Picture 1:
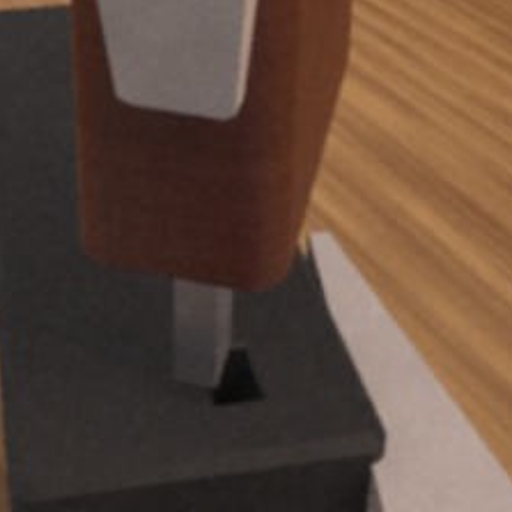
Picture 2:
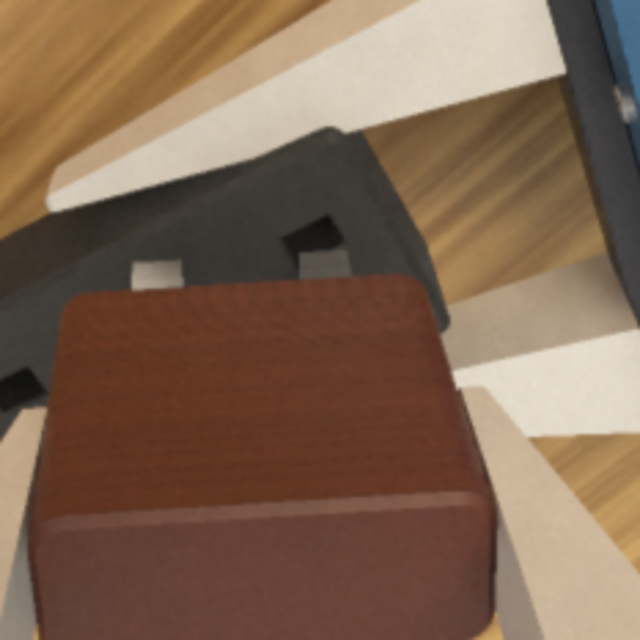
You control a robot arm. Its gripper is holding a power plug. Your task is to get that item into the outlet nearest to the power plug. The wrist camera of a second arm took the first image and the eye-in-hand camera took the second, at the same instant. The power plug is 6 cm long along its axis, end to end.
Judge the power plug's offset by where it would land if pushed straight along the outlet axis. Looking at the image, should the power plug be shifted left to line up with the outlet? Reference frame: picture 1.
Yes
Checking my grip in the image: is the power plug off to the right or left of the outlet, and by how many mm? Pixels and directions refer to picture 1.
Right, 2 mm
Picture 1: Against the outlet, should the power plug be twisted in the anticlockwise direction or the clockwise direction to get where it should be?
anticlockwise
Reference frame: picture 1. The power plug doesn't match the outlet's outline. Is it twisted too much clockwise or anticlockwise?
clockwise
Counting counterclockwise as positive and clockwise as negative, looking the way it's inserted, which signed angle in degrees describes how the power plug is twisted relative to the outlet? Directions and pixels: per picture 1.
-26°
